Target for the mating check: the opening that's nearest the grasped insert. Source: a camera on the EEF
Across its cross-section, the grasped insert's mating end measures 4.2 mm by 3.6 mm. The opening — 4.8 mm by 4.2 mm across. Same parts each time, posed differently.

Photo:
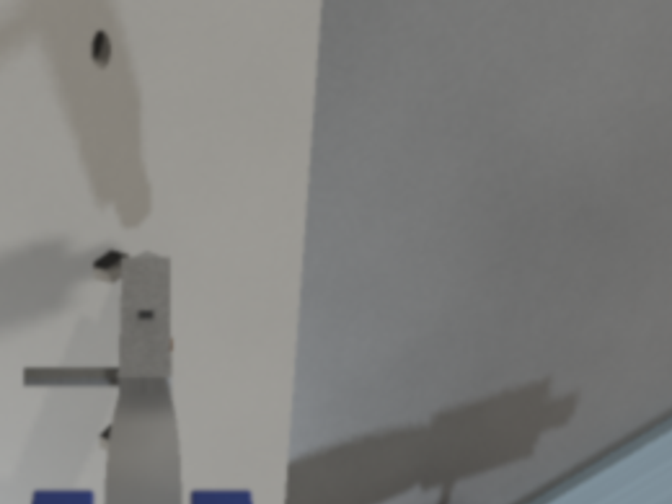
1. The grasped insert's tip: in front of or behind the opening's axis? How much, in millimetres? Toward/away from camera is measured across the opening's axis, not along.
in front, 1 mm

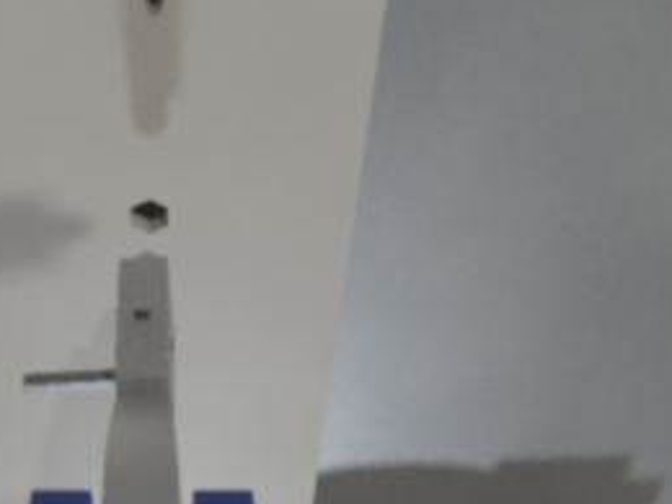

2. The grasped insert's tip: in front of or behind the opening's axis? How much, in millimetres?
0 mm
